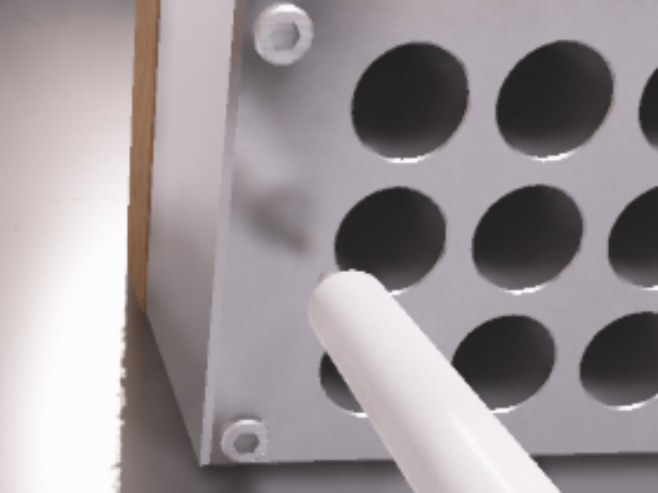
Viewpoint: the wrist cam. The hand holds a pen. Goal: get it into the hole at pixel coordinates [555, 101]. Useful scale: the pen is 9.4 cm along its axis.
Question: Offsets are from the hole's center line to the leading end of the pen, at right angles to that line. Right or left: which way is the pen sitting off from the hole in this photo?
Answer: left
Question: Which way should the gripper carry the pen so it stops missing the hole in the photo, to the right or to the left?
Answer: It should carry it to the right.
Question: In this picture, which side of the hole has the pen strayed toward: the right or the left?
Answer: It has strayed toward the left.
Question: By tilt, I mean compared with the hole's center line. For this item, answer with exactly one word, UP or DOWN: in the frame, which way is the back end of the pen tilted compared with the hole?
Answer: UP
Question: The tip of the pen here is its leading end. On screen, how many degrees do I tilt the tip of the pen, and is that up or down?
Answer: 4°, up
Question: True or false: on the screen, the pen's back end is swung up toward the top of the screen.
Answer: True
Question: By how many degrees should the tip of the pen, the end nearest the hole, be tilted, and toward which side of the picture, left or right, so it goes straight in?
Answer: 3° to the left
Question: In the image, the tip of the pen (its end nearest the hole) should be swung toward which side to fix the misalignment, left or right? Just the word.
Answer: left
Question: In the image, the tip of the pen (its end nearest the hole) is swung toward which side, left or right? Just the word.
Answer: right
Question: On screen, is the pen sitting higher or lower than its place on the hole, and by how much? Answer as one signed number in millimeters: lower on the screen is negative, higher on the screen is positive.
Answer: -20.8 mm
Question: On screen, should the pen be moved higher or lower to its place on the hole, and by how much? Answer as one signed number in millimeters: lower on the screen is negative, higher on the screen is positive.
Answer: +20.8 mm
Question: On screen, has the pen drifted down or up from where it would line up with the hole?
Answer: Down
